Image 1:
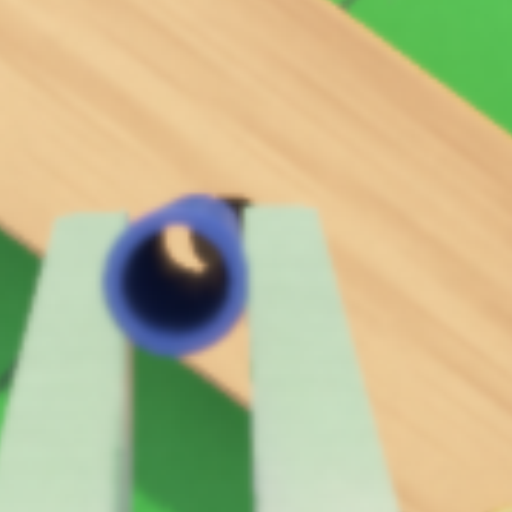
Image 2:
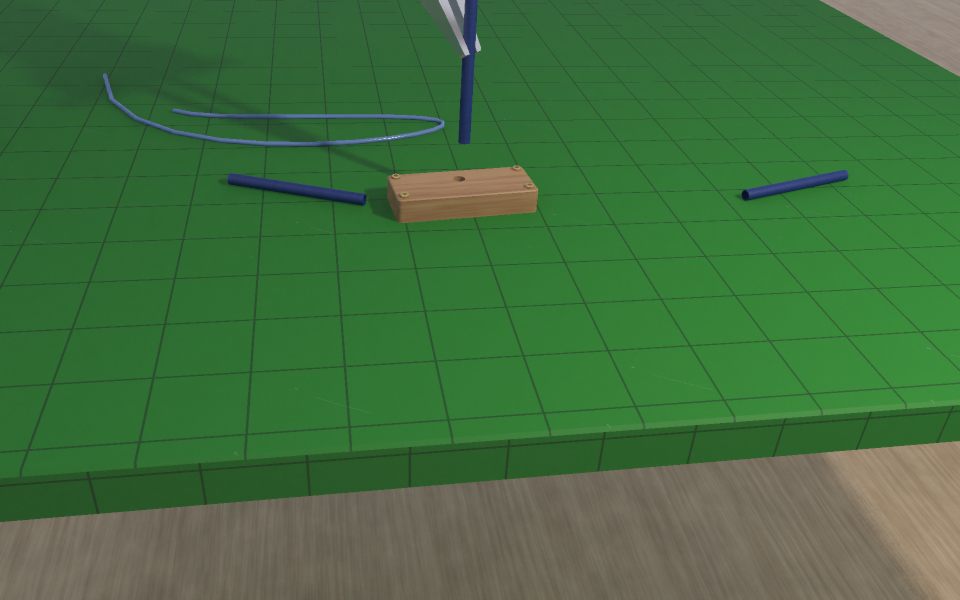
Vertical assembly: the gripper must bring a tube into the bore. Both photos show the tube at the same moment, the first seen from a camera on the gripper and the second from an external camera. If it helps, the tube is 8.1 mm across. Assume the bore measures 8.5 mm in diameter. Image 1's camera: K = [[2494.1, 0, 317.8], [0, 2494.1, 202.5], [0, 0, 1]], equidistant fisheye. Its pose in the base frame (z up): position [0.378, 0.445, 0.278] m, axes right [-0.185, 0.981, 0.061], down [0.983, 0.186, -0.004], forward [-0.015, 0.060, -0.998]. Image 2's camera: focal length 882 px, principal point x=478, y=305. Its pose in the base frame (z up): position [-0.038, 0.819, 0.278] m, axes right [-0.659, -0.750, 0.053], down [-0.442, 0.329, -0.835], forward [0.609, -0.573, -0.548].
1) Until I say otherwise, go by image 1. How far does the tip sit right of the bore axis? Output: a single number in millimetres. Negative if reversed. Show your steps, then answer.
Tip at x=198, y=236, bore at x=230, y=235
Gap along the axis ≈ 26.0 mm
Pushed straight in, it lands at x=194, y=234
Its miss has a component of 35.5 px left
Scale that way ≈ 9.55 px/mm
Offset = 35.5 / 9.55 = 3.7 mm
Final answer: -3.7

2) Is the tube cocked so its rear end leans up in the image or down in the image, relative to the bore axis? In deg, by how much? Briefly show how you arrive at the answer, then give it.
Tip at x=198, y=236
50 mm back along its center line: x=189, y=253
If it were straight, that would be at x=207, y=243
The difference has a component of 10.4 px down in the image
At about 13.48 px/mm, that's 10.4 / 13.48 = 0.8 mm
Its rear end leans asin(0.8 / 50) = 1° that way, so its tip points up in the image
Final answer: Down, 1°

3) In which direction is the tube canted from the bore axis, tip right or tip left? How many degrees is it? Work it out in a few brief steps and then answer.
Tip at x=198, y=236
50 mm back along its center line: x=189, y=253
If it were straight, that would be at x=207, y=243
The difference has a component of 17.2 px left
At about 13.48 px/mm, that's 17.2 / 13.48 = 1.3 mm
Its rear end leans asin(1.3 / 50) = 1° that way, so its tip points right
Final answer: Right, 1°
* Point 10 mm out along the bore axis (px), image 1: x=232, y=236
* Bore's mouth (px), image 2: x=458, y=178
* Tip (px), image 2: x=464, y=142
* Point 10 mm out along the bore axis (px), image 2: x=459, y=165
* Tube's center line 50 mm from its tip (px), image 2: x=467, y=68
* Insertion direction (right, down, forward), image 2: [-0.05, 0.83, 0.55]
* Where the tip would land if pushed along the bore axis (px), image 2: x=462, y=177

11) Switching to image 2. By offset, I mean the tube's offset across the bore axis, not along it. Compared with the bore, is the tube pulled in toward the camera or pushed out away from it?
Pushed out

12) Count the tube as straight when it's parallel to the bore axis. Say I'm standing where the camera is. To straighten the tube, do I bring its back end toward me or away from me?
Toward

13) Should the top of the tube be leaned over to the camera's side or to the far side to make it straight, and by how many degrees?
To the camera's side, 2 degrees.
